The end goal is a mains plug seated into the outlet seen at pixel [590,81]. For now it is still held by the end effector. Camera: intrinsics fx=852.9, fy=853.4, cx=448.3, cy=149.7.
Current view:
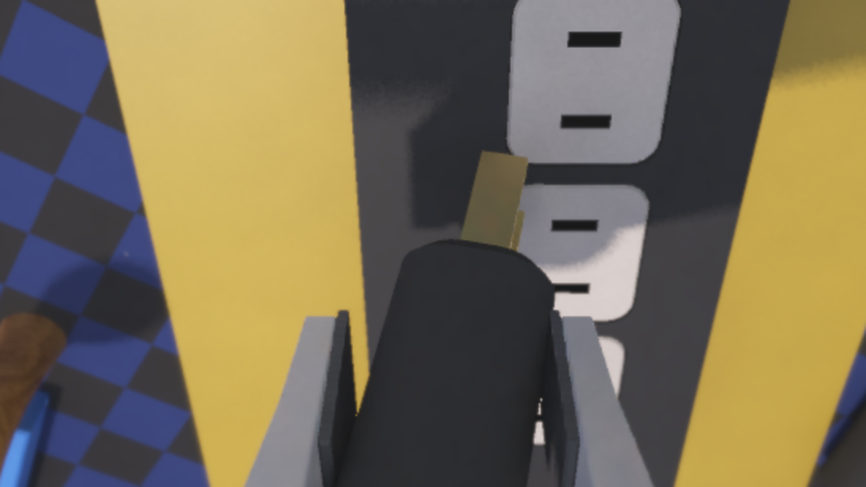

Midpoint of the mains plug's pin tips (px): [504, 183]
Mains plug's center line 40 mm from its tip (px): [443, 461]
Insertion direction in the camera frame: [0.00, -0.54, 0.84]
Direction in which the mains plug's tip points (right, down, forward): [0.21, -0.77, 0.61]
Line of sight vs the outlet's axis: 30°
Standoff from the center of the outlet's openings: 3.8 mm
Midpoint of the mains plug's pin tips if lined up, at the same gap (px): [594, 95]
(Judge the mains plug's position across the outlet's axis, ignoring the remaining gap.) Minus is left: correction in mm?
14.2 mm
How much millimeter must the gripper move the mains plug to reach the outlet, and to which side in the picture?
14.2 mm to the right
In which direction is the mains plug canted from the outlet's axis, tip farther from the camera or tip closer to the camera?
Closer
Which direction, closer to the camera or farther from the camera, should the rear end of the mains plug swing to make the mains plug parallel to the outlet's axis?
Closer
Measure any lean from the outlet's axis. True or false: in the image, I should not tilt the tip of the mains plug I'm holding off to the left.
False
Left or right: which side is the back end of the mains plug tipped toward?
Left
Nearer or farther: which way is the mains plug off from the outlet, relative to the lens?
Farther
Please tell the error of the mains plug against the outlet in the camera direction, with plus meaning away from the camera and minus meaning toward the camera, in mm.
+11.5 mm
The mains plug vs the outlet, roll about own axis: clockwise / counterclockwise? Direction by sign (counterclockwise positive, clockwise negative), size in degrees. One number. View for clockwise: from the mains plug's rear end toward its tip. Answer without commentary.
0
